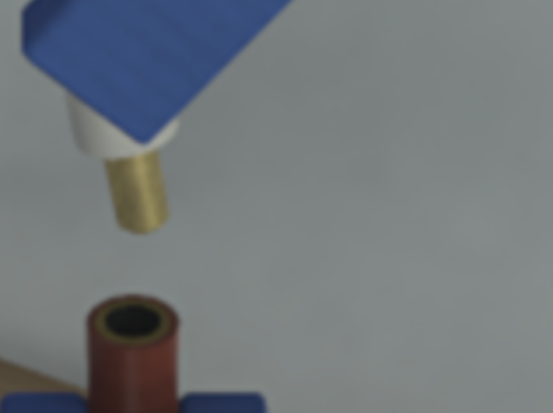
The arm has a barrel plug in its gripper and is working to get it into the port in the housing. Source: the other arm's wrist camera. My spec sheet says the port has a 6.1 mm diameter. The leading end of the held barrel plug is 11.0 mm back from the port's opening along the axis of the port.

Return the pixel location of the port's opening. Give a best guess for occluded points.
(132, 321)
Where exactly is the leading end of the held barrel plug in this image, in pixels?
(144, 223)
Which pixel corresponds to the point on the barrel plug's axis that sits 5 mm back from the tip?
(136, 182)
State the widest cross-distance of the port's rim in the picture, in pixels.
57
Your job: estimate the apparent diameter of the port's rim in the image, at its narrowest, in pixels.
34
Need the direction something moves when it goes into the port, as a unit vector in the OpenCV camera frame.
[-0.01, 0.86, 0.50]
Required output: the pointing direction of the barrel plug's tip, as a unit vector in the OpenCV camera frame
[0.16, 0.85, 0.50]
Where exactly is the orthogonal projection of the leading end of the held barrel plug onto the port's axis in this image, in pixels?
(132, 233)
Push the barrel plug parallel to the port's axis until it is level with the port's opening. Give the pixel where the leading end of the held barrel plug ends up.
(144, 311)
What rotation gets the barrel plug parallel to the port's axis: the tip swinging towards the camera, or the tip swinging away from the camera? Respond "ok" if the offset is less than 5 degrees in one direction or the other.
ok
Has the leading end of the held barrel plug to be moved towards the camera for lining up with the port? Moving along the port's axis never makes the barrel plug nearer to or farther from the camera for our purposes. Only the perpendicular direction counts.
yes
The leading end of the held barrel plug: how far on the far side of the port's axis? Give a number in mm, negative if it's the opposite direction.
1.8
